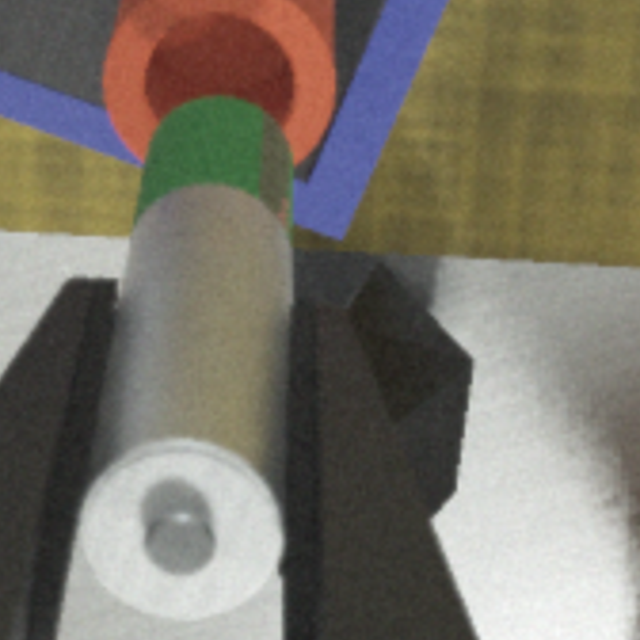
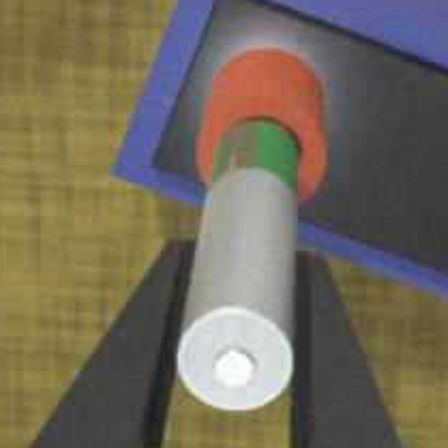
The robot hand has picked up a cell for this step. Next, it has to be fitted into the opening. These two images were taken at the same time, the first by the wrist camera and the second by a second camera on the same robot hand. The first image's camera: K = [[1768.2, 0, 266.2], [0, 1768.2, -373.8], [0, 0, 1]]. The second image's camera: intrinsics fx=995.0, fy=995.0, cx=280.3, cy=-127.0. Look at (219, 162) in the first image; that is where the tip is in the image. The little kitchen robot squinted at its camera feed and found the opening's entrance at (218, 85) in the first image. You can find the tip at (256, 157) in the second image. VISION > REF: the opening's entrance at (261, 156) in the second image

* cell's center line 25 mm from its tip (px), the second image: (247, 242)
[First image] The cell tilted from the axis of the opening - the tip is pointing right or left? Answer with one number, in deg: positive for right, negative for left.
0
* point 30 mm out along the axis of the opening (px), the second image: (251, 255)
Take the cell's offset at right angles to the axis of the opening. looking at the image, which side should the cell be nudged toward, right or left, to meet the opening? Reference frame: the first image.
left
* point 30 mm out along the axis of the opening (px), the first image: (199, 254)
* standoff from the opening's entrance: 7.9 mm
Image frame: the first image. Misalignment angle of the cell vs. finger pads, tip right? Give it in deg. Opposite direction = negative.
0
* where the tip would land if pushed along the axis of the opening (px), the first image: (223, 122)
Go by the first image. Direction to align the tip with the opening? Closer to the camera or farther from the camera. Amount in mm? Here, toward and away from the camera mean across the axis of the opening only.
3.9 mm closer
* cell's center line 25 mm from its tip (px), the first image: (203, 317)
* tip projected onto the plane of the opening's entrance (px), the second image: (258, 136)
